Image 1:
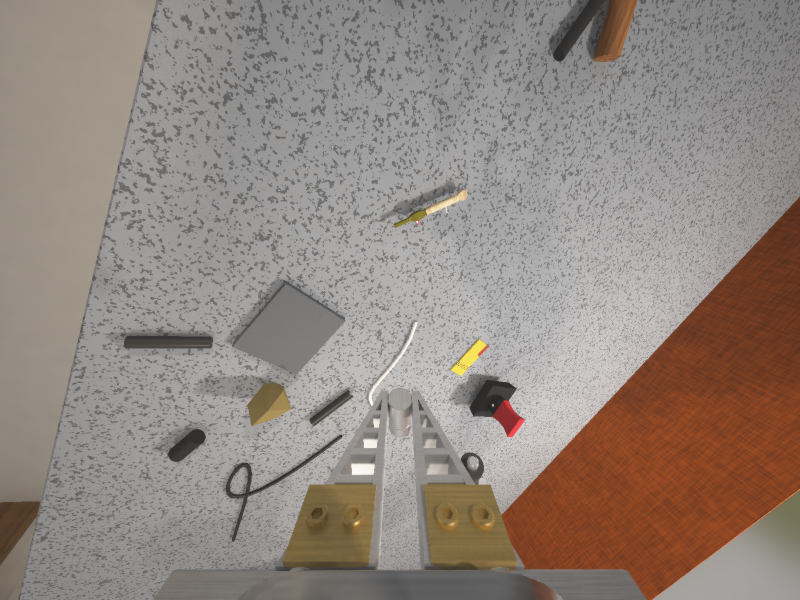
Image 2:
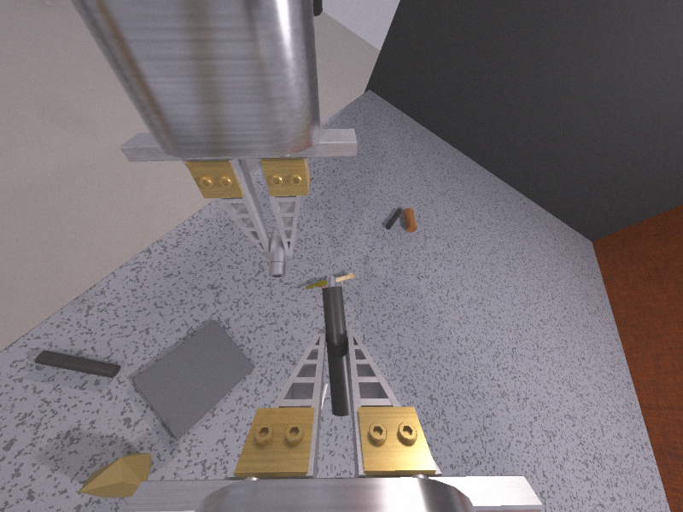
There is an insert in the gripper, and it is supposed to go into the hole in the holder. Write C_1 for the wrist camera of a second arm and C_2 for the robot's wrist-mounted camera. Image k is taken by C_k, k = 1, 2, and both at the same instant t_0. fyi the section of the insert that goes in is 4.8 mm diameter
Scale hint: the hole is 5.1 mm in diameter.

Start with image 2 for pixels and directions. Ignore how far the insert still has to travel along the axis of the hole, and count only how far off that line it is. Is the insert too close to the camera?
Yes.
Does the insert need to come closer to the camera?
No.
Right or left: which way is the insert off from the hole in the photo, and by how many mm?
Right, 29.2 mm
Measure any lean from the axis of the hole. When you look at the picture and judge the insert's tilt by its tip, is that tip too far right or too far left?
The tip is too far left.
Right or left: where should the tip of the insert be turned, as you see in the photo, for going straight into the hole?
right
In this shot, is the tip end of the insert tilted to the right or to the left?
It's tilted to the left.
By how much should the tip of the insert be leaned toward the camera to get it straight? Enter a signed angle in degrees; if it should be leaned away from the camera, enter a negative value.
-4°
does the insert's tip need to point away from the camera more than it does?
yes
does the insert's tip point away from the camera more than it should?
no
